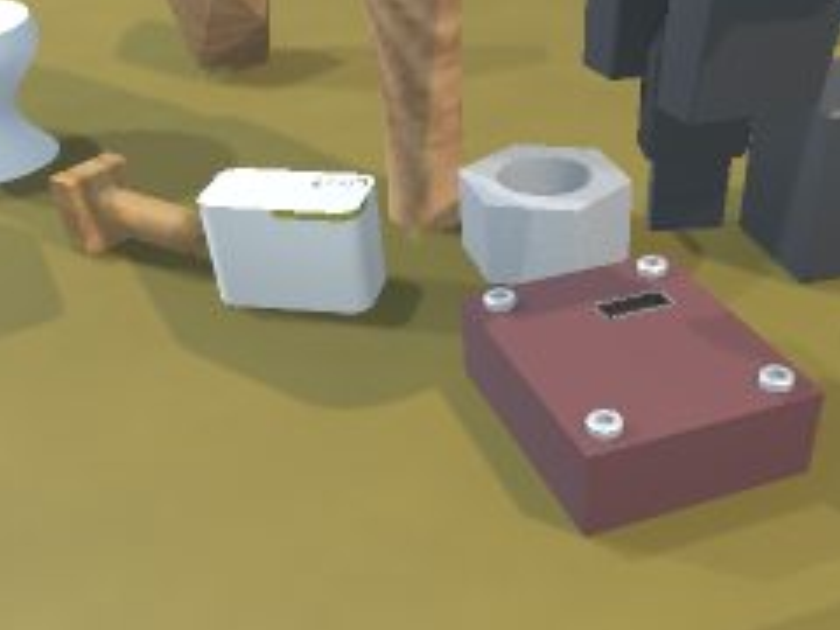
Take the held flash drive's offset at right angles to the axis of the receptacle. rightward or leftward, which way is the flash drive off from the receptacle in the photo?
rightward
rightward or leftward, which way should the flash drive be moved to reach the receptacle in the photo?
leftward
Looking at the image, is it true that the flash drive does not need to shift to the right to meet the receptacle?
Yes
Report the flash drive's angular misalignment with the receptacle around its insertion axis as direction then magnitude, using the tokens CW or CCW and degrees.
CW 17.1
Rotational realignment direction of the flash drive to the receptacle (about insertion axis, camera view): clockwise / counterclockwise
counterclockwise
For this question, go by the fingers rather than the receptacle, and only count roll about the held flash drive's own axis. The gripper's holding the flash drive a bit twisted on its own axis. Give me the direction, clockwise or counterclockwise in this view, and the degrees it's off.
Clockwise, 22.5°
